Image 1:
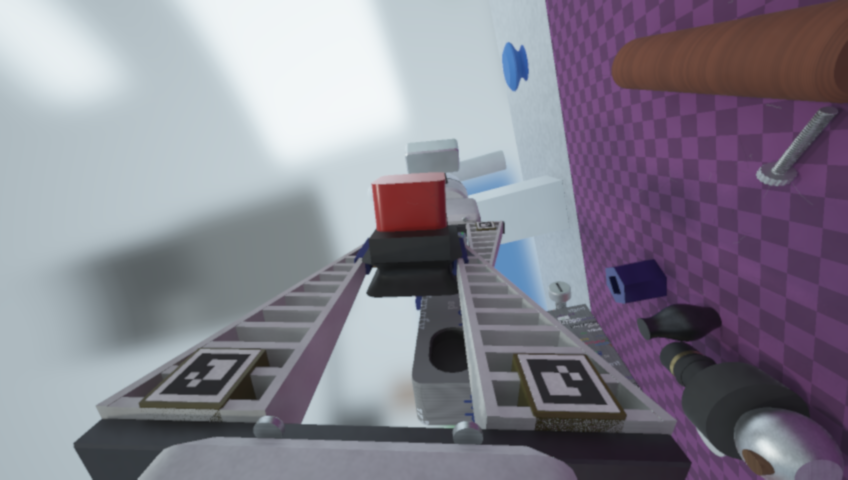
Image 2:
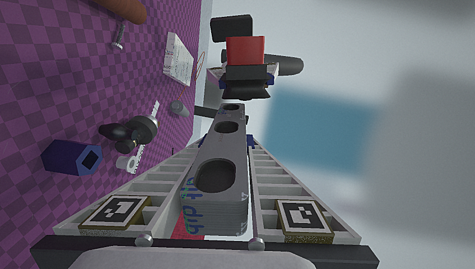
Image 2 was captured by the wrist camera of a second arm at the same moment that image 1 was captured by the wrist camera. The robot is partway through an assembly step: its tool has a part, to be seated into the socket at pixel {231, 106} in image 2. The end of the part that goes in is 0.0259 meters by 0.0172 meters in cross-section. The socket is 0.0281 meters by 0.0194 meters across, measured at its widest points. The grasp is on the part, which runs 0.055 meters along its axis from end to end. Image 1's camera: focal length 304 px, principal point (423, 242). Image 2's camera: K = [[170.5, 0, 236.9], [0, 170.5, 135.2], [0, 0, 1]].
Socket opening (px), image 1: (452, 347)
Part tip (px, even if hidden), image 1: (418, 281)
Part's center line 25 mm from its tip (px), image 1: (414, 236)
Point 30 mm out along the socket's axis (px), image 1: (447, 290)
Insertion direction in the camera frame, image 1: [0.10, 0.93, 0.36]
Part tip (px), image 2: (245, 97)
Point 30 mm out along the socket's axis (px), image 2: (230, 82)
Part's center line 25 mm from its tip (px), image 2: (244, 72)
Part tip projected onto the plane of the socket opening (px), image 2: (244, 114)
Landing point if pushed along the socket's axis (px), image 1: (421, 310)
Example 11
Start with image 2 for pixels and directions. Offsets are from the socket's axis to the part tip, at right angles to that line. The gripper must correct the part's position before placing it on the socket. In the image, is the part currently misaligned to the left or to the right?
To the right
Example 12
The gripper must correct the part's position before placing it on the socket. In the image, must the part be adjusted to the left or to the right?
To the left
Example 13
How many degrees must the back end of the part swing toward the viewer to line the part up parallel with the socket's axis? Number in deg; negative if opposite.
-3
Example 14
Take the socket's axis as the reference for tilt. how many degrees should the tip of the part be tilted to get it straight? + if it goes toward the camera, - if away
+3°
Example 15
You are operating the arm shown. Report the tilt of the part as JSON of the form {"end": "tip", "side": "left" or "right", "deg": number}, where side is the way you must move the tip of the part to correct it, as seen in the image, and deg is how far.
{"end": "tip", "side": "left", "deg": 2}
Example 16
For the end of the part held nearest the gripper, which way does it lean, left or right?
left
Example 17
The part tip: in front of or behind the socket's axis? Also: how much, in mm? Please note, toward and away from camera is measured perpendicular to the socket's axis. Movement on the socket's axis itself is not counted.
31 mm in front
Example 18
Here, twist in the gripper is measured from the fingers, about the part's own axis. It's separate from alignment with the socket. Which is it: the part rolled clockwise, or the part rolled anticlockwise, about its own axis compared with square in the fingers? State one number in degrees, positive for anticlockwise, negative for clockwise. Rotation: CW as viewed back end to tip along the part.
0
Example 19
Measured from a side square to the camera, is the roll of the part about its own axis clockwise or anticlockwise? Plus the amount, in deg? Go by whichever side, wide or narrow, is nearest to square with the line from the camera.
2° anticlockwise
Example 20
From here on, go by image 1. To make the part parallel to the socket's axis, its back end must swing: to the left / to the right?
Left
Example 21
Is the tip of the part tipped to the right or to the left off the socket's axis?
Left
